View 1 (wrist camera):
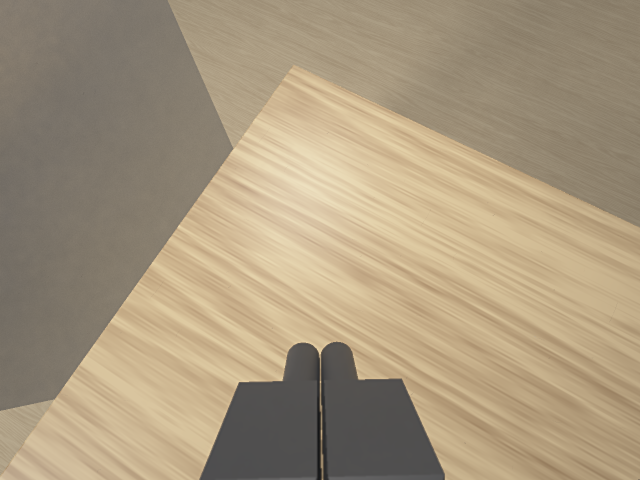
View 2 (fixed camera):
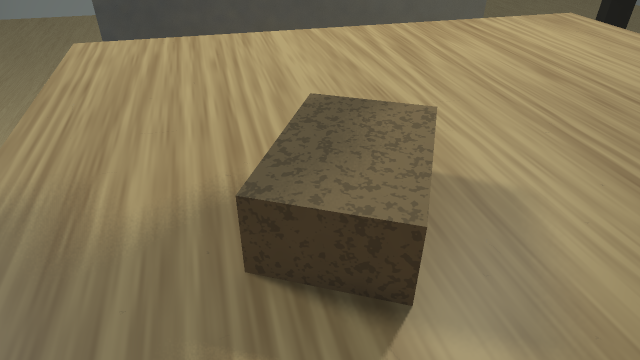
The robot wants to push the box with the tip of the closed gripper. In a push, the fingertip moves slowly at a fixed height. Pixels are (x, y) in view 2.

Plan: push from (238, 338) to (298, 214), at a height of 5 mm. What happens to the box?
It slides, and turns clockwise by about 25° (seen from above).
